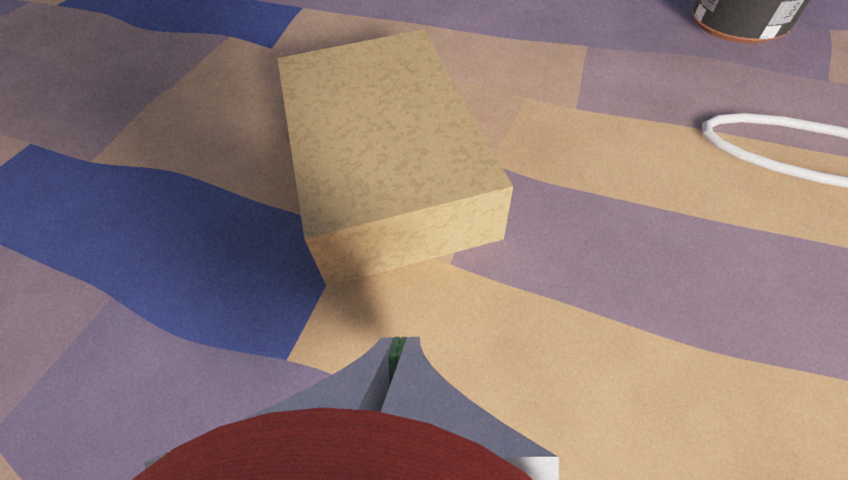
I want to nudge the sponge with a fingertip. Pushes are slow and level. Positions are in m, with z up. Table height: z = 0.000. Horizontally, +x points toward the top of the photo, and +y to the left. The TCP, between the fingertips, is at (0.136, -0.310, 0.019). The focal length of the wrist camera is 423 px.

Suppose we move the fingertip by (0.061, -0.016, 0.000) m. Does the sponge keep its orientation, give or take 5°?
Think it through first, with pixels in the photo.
The push goes from (402, 364) to (451, 201).
In the photo, it goes mostly up.
The center of mass is at (381, 141). Projected to the push's height, it's at (380, 134).
The push's line passes right of the center of mass.
Pushing up, right of the center of mass, turns it counterclockwise.
Answer: No

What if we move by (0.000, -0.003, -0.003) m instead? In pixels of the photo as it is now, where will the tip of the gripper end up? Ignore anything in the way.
(413, 368)

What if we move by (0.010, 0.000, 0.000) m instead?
(403, 331)

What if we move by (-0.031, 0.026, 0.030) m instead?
(247, 472)

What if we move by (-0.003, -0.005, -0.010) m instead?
(421, 385)
